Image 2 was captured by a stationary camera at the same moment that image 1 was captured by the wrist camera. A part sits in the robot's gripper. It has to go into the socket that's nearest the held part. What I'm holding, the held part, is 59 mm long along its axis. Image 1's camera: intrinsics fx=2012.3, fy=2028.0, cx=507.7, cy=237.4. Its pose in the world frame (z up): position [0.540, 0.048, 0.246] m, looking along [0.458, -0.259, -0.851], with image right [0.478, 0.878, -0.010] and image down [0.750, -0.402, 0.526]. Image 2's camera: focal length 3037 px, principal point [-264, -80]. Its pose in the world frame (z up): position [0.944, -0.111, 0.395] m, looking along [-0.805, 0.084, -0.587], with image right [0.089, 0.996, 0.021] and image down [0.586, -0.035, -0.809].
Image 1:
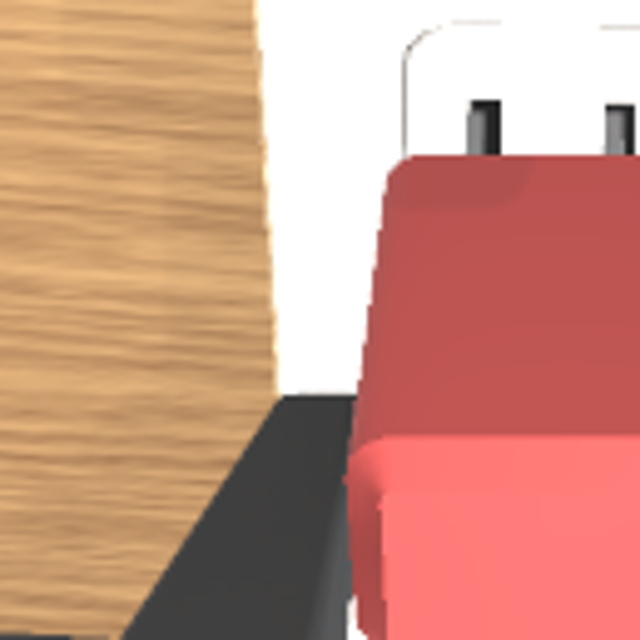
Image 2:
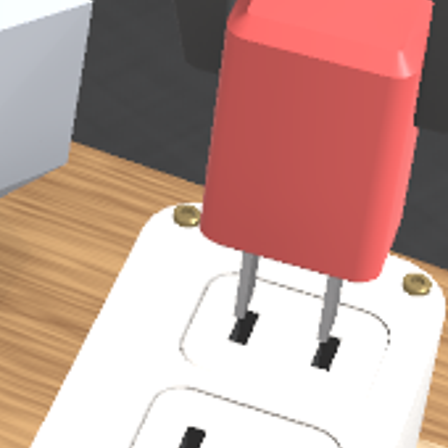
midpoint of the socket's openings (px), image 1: [552, 136]
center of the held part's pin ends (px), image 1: [544, 140]
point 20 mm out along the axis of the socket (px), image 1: [554, 249]
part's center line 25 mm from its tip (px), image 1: [544, 290]
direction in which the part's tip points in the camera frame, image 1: [0.02, -0.53, 0.85]
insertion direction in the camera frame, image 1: [0.01, -0.53, 0.85]
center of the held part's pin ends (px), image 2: [284, 318]
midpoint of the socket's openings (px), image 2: [284, 339]
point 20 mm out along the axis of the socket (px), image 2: [302, 239]
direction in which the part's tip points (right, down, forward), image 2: [-0.01, 0.81, 0.59]
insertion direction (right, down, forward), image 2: [-0.02, 0.81, 0.59]
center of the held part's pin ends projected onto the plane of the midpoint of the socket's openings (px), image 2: [282, 332]
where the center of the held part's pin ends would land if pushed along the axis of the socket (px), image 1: [544, 124]
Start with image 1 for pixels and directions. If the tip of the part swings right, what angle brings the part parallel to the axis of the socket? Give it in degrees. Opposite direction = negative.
-0.4
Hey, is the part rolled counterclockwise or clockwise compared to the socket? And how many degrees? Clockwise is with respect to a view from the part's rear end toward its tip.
counterclockwise, 1.2 deg
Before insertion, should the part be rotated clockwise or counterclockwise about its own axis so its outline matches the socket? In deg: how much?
clockwise, 1.2 deg
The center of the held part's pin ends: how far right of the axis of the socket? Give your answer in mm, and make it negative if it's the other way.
-0.7
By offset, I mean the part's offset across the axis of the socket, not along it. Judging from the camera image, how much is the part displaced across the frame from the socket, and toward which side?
0.7 mm toward the left
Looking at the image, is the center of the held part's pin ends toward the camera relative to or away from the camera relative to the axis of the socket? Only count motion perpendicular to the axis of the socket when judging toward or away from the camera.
toward
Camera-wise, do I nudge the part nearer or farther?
farther
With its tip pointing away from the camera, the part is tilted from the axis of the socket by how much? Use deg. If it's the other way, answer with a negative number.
-0.5
